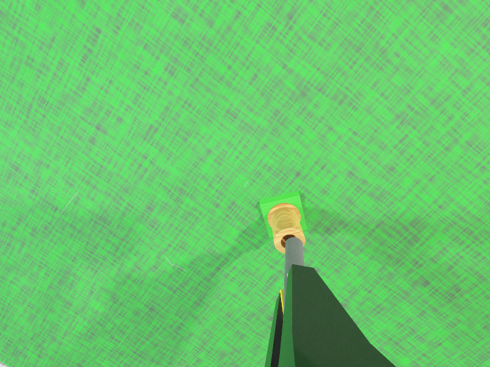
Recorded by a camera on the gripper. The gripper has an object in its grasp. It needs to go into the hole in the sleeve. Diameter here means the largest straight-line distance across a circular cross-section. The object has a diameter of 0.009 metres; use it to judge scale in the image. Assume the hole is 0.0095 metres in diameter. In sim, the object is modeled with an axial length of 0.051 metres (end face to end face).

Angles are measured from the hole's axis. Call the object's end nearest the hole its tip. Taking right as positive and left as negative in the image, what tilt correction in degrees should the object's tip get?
-8.7°

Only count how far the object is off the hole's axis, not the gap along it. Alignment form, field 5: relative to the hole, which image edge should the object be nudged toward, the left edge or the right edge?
Left edge
